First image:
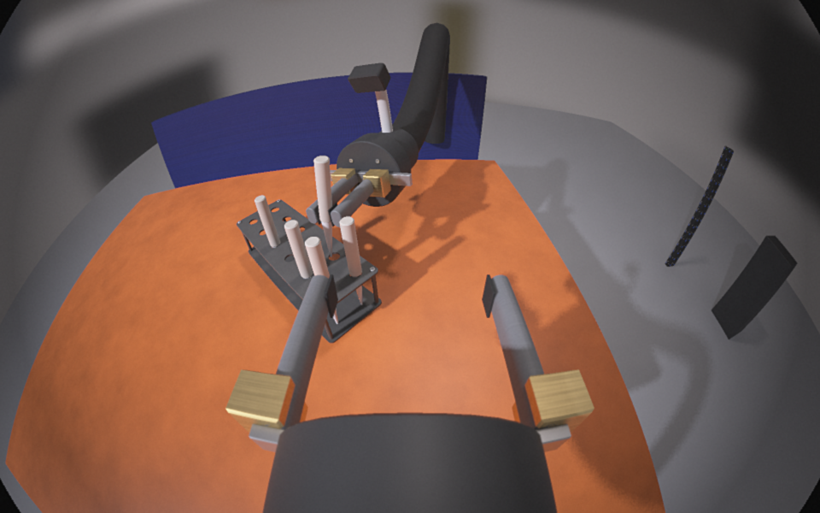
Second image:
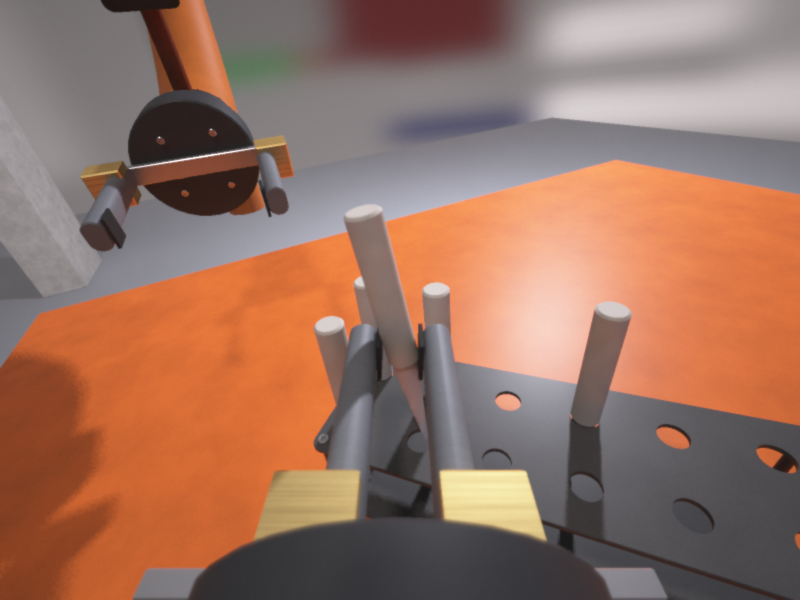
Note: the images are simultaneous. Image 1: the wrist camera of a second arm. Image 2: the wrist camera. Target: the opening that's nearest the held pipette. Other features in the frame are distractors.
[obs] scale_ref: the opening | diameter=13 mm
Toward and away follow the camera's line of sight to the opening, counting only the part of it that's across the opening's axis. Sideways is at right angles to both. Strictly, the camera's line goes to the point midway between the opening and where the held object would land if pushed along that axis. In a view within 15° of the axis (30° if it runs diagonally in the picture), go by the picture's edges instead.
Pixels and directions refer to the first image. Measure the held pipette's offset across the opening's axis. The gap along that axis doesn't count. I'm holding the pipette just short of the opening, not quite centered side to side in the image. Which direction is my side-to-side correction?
Rightward.
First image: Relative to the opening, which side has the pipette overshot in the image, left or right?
Left
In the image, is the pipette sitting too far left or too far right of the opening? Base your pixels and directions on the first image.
Left
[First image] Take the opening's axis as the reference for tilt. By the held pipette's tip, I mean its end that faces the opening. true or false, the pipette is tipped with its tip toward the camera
false
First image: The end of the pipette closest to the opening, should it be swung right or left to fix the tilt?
It should be swung right.
